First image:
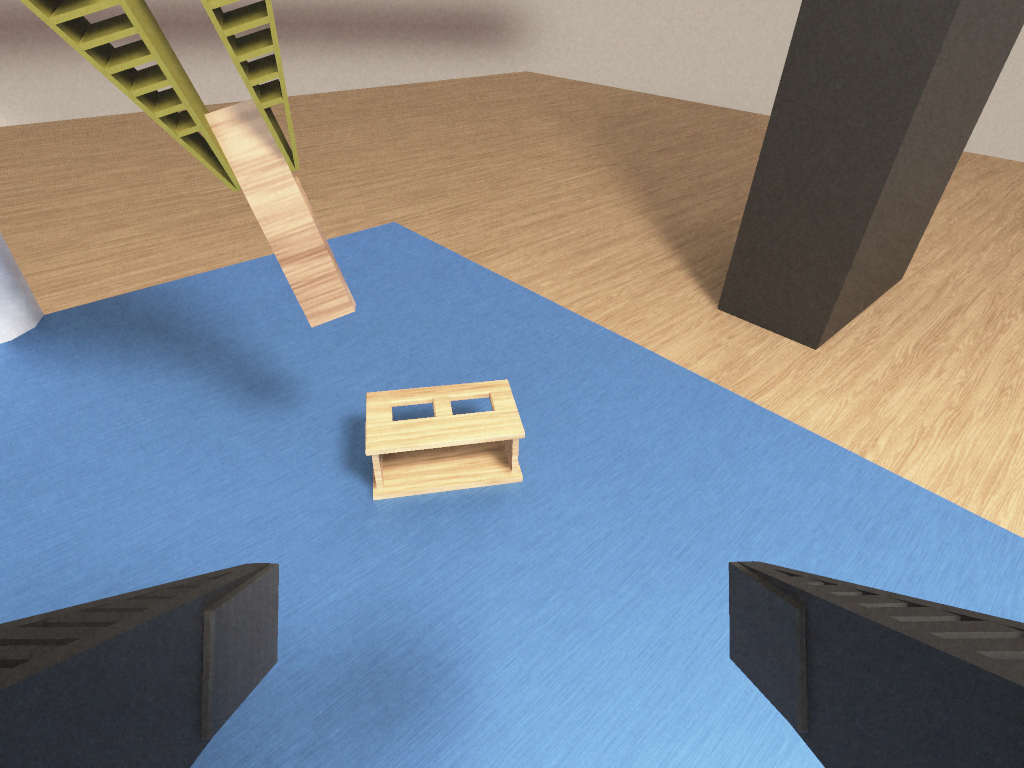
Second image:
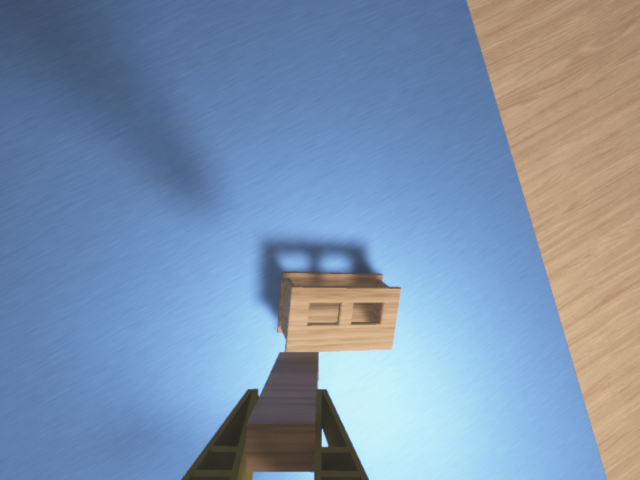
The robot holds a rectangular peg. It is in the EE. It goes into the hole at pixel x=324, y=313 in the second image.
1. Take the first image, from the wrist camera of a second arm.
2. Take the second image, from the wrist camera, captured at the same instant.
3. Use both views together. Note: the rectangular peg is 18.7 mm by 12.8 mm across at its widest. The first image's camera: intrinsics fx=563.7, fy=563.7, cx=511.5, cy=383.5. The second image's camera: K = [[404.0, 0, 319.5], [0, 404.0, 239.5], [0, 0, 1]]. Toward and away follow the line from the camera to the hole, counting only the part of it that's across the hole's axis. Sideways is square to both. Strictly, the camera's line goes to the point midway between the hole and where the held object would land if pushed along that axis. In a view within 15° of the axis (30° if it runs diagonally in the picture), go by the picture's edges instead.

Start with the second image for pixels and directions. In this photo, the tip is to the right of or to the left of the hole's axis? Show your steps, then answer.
Tip at x=299, y=365, hole at x=324, y=313
Gap along the axis ≈ 56.0 mm
Pushed straight in, it lands at x=279, y=318
Its miss has a component of 41.8 px left
Scale that way ≈ 1.64 px/mm
Offset = 41.8 / 1.64 = 25.5 mm
Answer: left

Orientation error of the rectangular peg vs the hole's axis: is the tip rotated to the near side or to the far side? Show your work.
Tip at x=299, y=365
50 mm back along its center line: x=290, y=404
If it were straight, that would be at x=329, y=436
The difference has a component of 41.1 px to the near side
At about 2.34 px/mm, that's 41.1 / 2.34 = 17.6 mm
Its rear end leans asin(17.6 / 50) = 21° that way, so its tip points to the far side
Answer: far side

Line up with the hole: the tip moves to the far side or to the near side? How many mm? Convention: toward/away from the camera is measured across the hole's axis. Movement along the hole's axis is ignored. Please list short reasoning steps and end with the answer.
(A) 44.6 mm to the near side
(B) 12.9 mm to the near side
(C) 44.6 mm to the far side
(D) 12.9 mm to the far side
The second image: tip at x=299, y=365, hole at x=324, y=313
The first image: tip at x=334, y=315, hole at x=412, y=408
Let g be the gap along the axis, d the offset away from the second image's camera, and s the offset to the right in the second image
s ≈ -25.5 mm
In the second image it looks 12.7 mm out along the axis: 0.47 g + 0.88 d + 0.09 s = 12.7
In the first image it looks 42.1 mm out along the axis: 0.78 g - 0.53 d + 0.33 s = 42.1
Solving: g = 56.0 mm, d = -12.9 mm
Answer: D

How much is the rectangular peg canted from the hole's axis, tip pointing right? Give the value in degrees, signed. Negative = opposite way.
+7
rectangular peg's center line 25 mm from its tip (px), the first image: x=307, y=258
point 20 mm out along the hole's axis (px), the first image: x=409, y=375
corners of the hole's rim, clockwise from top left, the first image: x=391, y=401, x=432, y=397, x=434, y=415, x=392, y=420
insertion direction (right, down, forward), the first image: [-0.03, 0.81, 0.59]
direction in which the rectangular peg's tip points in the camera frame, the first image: [0.30, 0.86, 0.42]
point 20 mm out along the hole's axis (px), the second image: x=334, y=327
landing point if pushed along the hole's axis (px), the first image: x=352, y=418
